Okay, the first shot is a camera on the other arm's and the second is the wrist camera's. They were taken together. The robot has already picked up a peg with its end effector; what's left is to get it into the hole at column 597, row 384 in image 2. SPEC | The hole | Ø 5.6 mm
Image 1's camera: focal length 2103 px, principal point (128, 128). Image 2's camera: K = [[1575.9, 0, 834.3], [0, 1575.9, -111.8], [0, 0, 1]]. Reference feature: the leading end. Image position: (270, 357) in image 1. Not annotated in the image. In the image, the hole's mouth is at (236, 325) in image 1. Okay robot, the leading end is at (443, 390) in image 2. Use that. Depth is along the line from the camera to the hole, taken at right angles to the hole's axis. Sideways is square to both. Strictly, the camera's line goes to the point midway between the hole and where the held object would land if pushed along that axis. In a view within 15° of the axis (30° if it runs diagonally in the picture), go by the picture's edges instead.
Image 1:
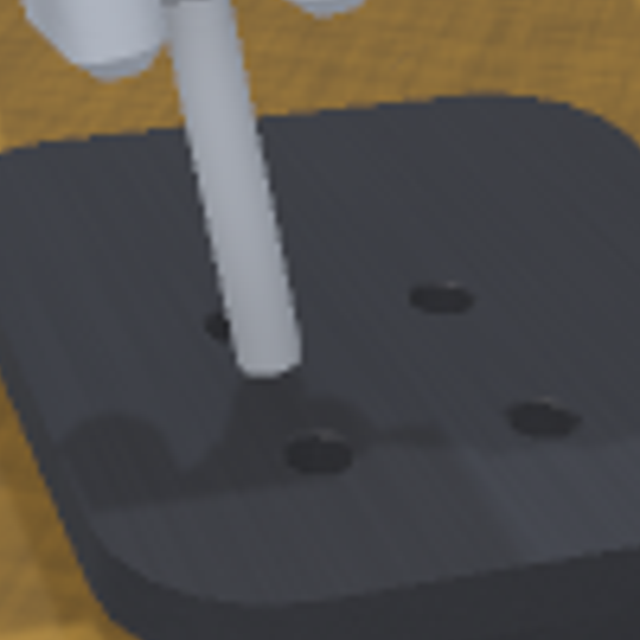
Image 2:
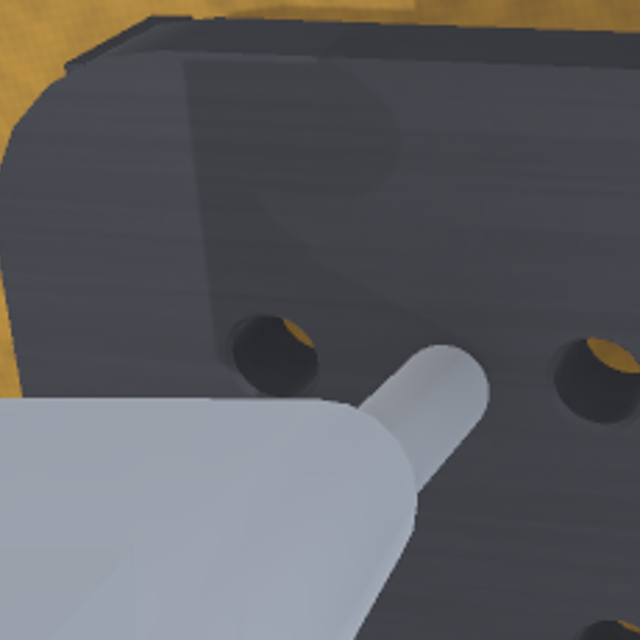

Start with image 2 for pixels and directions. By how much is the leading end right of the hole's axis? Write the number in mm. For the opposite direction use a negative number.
-7.3
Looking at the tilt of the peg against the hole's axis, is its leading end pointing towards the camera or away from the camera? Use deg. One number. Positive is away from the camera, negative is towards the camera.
12
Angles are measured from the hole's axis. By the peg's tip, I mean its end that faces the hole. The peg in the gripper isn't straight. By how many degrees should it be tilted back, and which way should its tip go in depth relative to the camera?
12°, tip toward the camera
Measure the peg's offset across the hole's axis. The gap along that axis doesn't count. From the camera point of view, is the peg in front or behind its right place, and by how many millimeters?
Behind, 4.8 mm
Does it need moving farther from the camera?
No.
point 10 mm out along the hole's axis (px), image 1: (239, 222)
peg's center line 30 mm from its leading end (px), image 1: (200, 25)
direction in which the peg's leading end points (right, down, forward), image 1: [0.21, 0.90, 0.39]
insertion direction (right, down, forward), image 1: [0.00, 0.91, 0.42]
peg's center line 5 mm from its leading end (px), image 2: (412, 424)
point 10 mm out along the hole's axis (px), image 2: (536, 489)
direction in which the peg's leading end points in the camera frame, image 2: [0.10, -0.05, 0.99]
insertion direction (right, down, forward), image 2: [0.17, -0.25, 0.95]
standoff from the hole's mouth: 1.8 mm
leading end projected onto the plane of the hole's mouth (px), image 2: (456, 373)
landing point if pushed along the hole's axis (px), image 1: (269, 376)
